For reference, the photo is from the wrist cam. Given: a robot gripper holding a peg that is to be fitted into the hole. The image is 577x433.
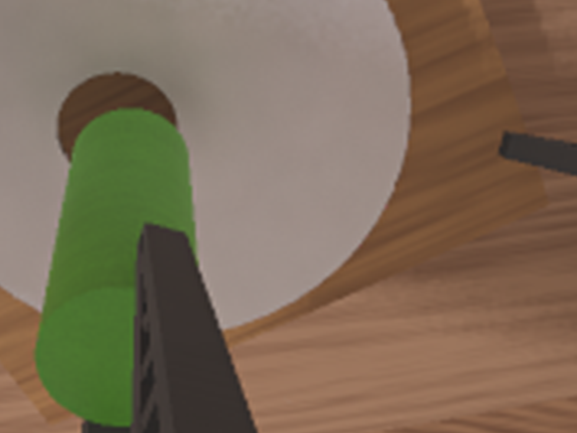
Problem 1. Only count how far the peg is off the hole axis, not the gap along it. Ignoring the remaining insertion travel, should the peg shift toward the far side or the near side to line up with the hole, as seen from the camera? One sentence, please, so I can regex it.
It should shift toward the near side.

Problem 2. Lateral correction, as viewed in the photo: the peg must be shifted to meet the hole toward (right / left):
Left

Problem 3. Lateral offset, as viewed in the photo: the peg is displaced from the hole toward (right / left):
Right

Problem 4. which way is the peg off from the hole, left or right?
right
